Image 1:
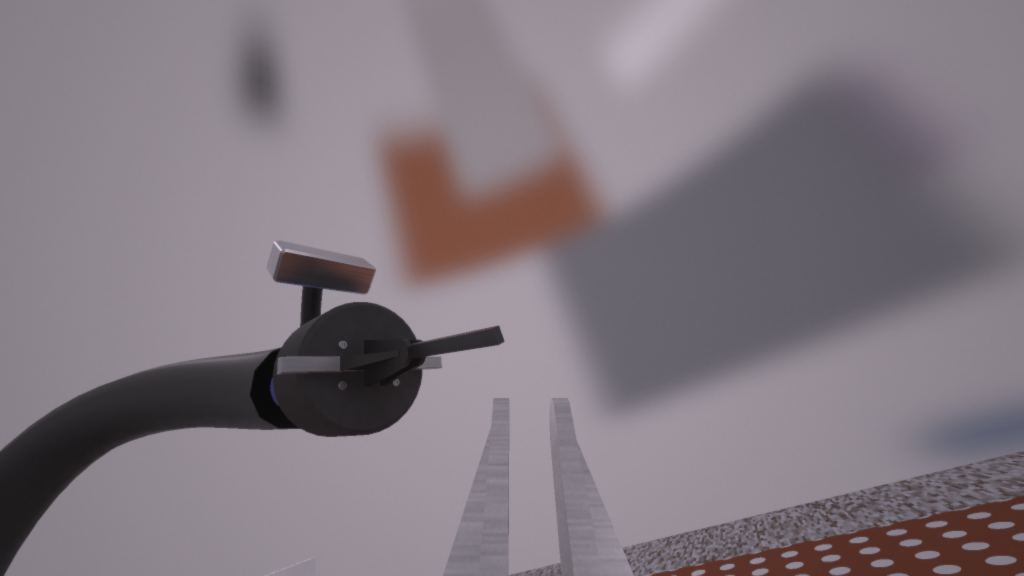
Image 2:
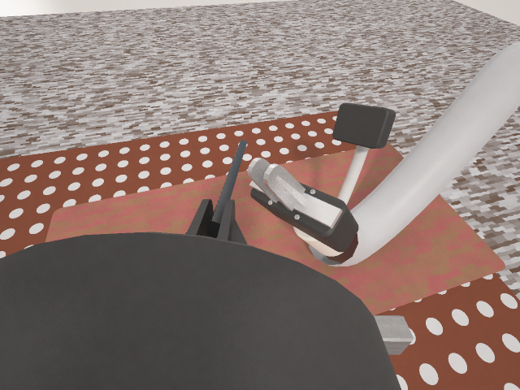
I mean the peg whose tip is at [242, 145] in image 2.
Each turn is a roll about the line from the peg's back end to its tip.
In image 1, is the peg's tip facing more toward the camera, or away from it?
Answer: Toward

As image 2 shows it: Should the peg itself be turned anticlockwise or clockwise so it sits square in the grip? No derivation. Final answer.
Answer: Anticlockwise

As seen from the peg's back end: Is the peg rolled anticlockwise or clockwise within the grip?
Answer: Clockwise

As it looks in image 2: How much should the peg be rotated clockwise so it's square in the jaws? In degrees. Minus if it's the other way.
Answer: -22

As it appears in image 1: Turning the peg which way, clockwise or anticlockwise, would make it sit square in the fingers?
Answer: Clockwise
